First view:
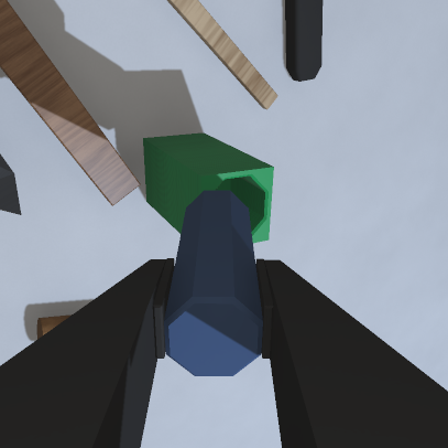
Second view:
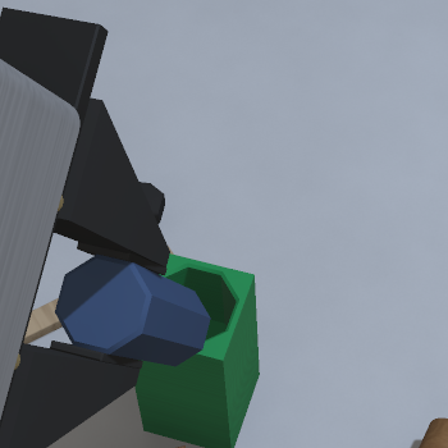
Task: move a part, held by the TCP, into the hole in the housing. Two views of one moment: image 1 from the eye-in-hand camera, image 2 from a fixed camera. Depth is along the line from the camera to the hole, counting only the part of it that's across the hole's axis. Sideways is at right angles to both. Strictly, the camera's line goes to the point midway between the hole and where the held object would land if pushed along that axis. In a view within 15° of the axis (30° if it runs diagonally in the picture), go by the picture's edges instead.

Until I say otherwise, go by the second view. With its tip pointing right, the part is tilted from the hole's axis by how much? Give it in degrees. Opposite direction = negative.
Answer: 12
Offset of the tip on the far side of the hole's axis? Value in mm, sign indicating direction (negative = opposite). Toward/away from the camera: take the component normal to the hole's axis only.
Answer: -11.4
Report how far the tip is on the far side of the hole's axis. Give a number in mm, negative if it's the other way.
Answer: -11.4
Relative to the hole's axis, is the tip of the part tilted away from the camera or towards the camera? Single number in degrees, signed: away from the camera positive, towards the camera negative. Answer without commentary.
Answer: 25
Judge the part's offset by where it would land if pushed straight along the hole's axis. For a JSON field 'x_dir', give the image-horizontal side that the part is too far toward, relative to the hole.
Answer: left
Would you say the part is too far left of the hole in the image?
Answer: Yes
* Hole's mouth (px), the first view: (237,210)
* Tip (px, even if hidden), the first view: (217,219)
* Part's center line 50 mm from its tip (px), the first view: (215,281)
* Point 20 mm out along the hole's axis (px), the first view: (262,227)
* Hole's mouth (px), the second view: (190,304)
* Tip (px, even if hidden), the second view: (171,325)
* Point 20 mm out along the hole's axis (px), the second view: (186,270)
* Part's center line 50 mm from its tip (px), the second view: (131,312)
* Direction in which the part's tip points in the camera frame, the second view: [0.14, 0.21, 0.97]
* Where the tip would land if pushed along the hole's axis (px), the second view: (172,337)
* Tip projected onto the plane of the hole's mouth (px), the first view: (208,212)
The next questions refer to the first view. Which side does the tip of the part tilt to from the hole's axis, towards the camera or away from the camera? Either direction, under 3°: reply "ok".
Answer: Away
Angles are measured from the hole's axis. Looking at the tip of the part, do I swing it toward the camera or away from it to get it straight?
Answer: Toward
